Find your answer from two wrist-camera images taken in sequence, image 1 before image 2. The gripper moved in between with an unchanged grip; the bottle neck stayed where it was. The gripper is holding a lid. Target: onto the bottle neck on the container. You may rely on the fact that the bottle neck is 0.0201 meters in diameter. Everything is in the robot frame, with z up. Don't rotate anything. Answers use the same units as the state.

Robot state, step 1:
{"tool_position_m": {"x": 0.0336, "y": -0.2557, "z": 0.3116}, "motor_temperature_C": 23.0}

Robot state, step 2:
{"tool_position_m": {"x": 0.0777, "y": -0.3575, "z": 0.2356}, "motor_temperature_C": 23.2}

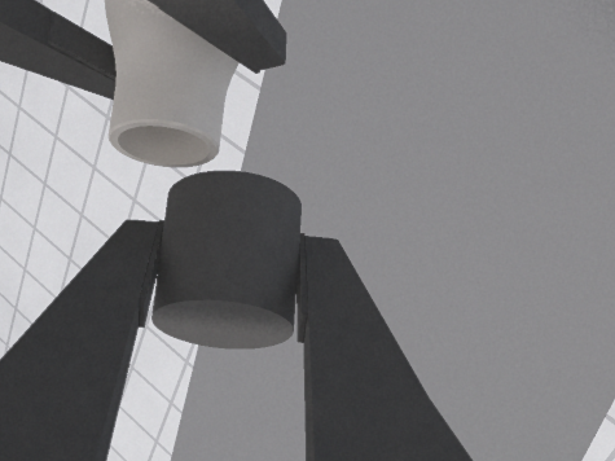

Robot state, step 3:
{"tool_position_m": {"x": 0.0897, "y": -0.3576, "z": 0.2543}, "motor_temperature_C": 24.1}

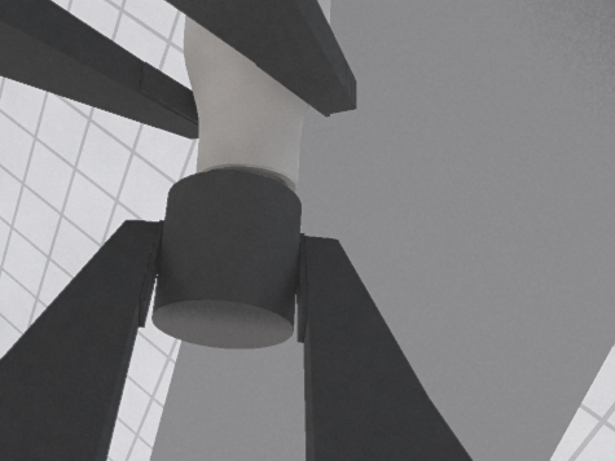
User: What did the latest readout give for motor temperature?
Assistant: 24.1 C
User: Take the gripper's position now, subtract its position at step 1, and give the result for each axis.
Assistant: {"x": 0.0561, "y": -0.1019, "z": -0.0573}
